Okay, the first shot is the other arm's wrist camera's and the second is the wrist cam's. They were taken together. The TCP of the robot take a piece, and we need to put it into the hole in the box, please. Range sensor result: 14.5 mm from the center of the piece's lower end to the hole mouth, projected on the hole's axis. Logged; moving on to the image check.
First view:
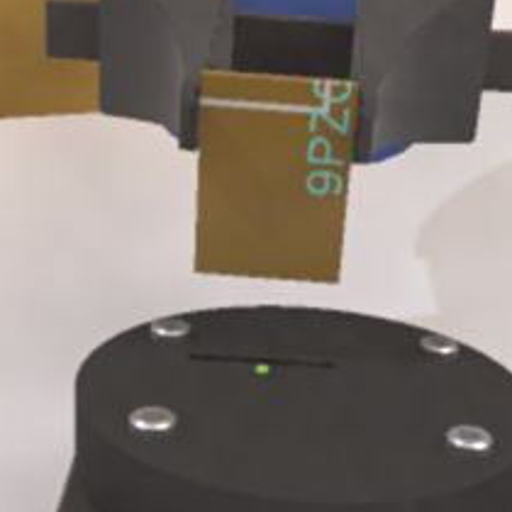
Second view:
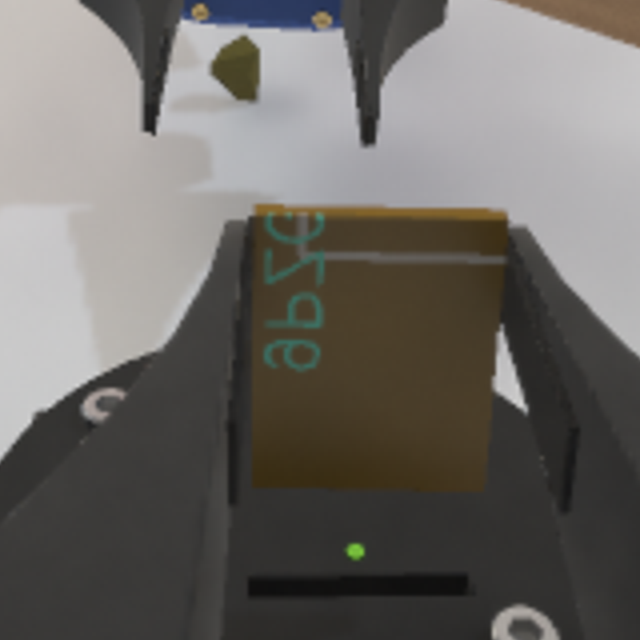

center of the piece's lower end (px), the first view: (266, 277)
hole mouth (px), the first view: (262, 360)
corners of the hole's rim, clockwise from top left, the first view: (190, 352), (334, 361), (334, 367), (189, 358)
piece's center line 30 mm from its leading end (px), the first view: (279, 90)
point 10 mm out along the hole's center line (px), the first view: (266, 304)
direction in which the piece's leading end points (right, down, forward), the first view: [-0.07, 0.88, 0.47]
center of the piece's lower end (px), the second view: (367, 484)
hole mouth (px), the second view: (359, 585)
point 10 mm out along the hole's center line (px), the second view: (362, 512)
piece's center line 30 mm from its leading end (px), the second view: (379, 229)
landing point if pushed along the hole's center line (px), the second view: (362, 591)
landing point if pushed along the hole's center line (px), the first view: (261, 358)

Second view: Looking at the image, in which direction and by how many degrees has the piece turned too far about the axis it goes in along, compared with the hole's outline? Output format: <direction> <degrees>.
clockwise 3

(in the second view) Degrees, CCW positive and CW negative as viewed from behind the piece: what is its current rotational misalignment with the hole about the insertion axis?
-3°
